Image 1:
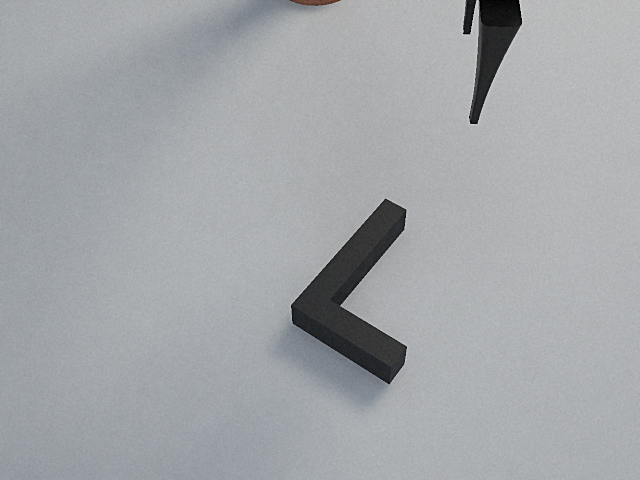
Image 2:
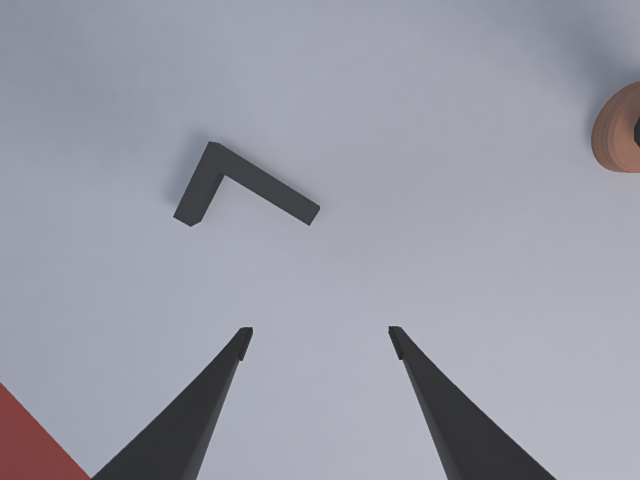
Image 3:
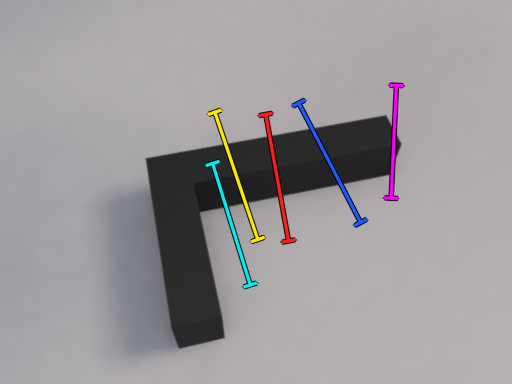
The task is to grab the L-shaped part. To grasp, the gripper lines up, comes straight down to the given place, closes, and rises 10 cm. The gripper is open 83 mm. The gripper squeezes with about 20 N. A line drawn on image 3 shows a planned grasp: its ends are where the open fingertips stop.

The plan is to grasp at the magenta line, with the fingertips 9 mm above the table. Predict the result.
A finger catches its edge, and pushes it aside.
